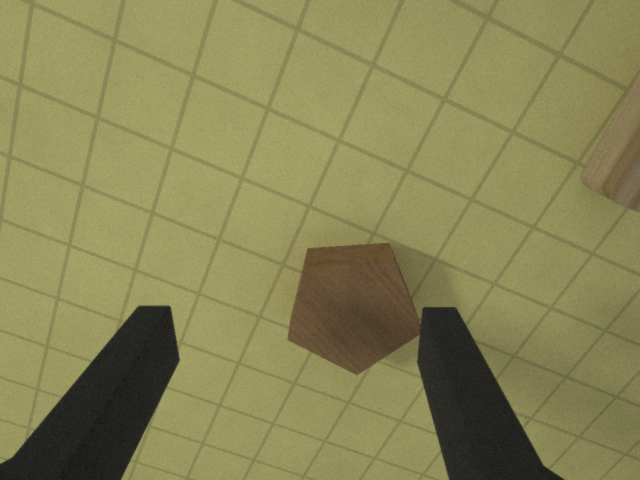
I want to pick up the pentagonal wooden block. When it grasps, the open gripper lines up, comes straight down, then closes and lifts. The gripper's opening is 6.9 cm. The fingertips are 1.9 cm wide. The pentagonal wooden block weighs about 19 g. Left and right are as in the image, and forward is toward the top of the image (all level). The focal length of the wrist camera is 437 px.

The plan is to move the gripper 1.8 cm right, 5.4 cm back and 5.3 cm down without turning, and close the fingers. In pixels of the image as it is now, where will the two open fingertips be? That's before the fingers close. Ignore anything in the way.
(271, 365) and (427, 367)

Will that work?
No
